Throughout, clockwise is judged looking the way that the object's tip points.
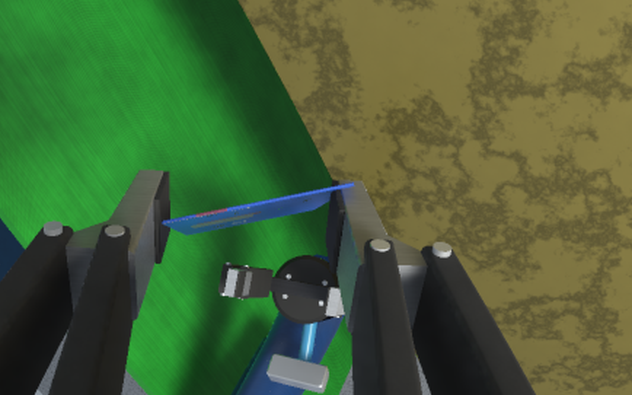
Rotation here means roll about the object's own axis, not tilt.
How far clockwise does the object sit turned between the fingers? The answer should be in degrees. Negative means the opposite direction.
-14.5
